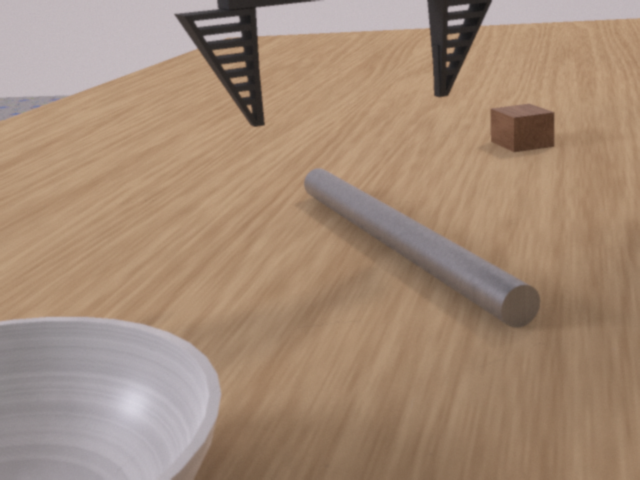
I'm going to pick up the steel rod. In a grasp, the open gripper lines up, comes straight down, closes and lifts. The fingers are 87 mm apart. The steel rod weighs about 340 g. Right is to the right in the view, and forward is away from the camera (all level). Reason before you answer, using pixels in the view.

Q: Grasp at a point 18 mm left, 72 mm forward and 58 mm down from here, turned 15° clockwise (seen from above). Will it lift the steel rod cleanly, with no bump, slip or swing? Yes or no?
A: Open fingertips: [243, 201] and [399, 183]
Their height above the table: 6 mm
Way in: clear.
The fingers overlap it by 10 mm from their tips.
Width at the pads: 17 mm
Once gripped, the pads press on it about 10° from head-on.
Weight: about 340 g
Center of mass: [397, 231], 88 mm horizontally from the middle of where it's gripped
That's more twist than the pads can resist.
Answer: No
